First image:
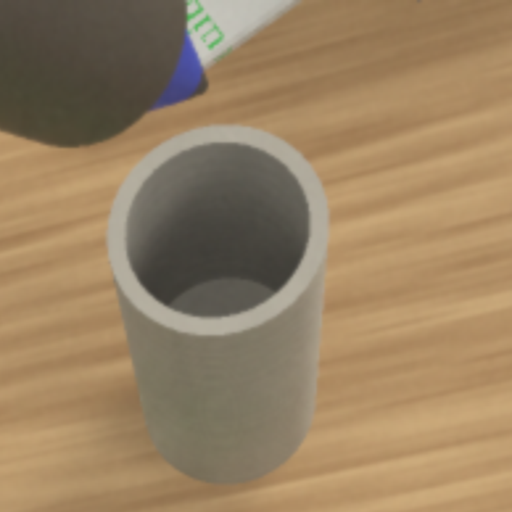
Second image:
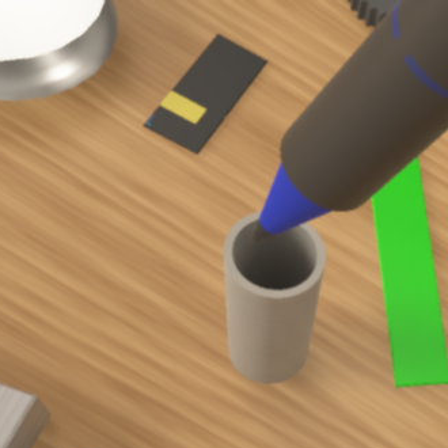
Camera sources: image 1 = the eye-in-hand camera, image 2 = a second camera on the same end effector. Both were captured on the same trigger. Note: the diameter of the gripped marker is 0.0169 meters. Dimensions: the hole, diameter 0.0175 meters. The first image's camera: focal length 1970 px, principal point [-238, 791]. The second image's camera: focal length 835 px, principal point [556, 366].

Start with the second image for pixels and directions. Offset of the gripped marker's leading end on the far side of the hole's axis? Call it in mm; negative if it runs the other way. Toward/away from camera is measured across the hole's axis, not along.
-6
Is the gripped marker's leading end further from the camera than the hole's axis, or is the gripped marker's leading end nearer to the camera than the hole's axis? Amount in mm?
6 mm nearer
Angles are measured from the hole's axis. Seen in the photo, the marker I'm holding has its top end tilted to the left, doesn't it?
No
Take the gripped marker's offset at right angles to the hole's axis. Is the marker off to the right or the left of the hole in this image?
The left
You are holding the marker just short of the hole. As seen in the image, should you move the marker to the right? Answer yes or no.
Yes
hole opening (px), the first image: [216, 229]
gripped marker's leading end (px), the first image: [199, 85]
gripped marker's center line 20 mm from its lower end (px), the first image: [122, 51]
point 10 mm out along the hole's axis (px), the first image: [213, 189]
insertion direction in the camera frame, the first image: [0.25, 0.09, 0.96]
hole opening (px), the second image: [275, 253]
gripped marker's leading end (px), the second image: [256, 237]
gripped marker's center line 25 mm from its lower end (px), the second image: [314, 179]
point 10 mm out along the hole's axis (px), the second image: [277, 231]
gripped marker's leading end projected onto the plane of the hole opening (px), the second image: [255, 275]
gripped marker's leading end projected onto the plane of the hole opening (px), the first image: [205, 163]
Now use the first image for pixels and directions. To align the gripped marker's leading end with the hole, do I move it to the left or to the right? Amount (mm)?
1 mm right
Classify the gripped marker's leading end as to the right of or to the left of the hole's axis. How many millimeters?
1 mm left
